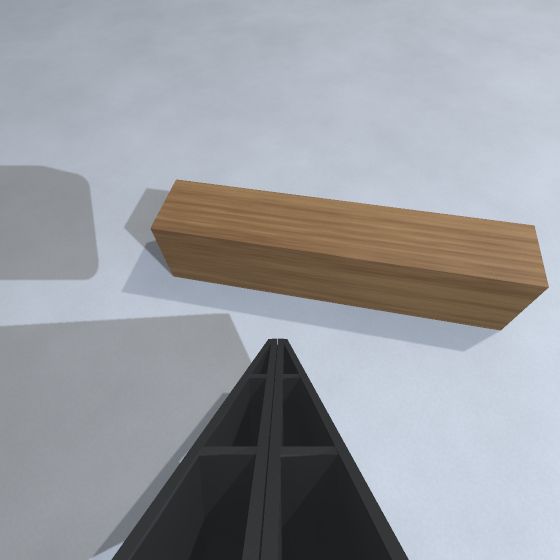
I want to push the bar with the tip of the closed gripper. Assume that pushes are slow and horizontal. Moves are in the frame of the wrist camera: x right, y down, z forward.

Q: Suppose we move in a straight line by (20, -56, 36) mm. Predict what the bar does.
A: It slides, and turns clockwise by about 30° (seen from above).

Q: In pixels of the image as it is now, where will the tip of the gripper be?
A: (328, 201)

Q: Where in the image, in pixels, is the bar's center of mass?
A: (335, 253)
